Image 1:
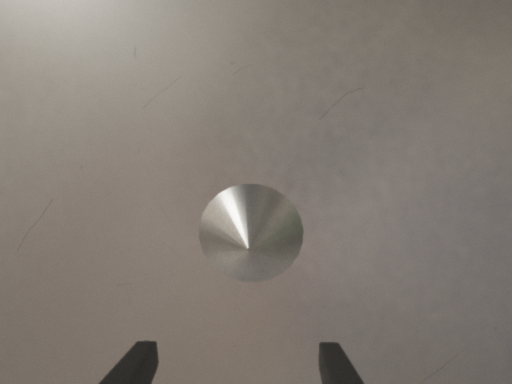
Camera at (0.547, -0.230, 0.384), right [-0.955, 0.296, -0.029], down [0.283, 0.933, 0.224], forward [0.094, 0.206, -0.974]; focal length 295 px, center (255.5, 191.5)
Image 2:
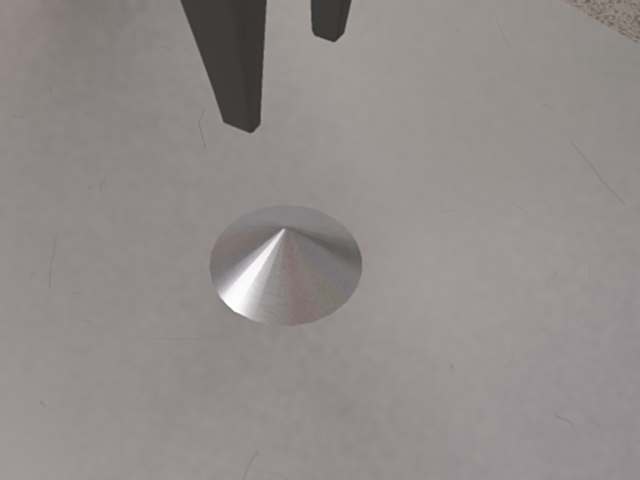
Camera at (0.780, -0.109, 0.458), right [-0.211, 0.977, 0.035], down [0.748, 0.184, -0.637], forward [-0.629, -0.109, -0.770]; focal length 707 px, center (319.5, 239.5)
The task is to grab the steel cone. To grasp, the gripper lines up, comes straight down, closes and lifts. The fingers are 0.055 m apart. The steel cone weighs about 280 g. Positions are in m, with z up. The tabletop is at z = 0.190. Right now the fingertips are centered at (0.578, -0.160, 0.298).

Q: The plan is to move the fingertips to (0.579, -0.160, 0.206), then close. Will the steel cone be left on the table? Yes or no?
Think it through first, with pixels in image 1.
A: Open fingertips: (206, 244) and (292, 244)
Their height above the table: 0.016 m
Way in: clear.
The fingers overlap it by 0.008 m from their tips.
They meet a corner or a slope.
That's too steep for friction to hold.
Answer: Yes
